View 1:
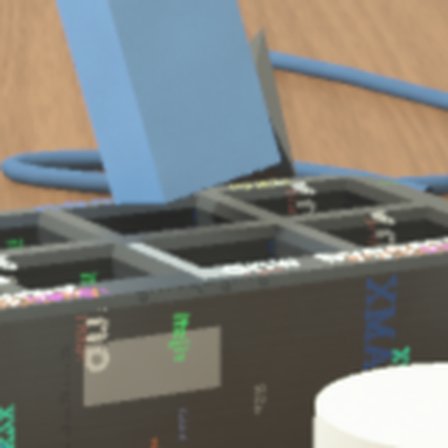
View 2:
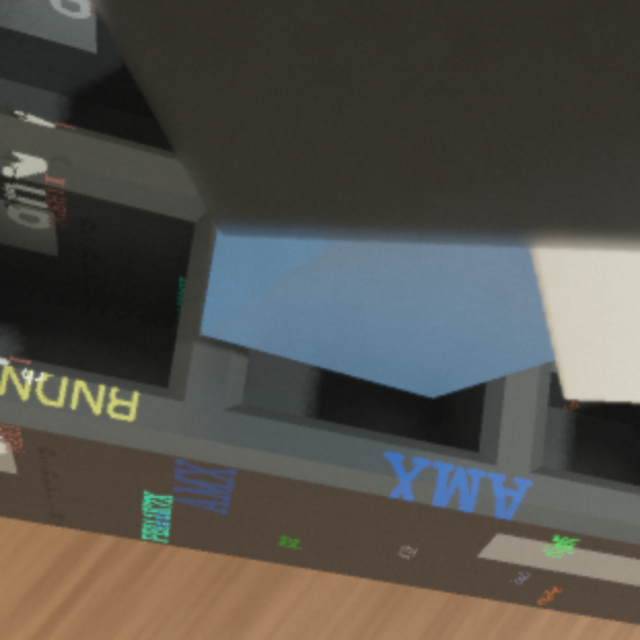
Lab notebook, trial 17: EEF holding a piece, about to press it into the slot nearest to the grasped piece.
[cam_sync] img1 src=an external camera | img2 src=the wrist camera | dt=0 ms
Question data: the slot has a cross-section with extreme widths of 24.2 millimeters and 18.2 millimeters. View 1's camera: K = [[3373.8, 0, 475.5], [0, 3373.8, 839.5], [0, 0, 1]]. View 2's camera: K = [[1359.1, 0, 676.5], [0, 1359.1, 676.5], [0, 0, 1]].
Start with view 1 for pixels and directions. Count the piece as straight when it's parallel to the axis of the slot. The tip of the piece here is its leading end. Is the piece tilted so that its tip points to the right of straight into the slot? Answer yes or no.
yes
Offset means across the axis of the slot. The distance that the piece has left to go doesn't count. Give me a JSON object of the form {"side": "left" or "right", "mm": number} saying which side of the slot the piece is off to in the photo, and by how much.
{"side": "right", "mm": 6}
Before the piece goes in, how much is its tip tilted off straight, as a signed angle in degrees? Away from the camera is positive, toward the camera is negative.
-4°
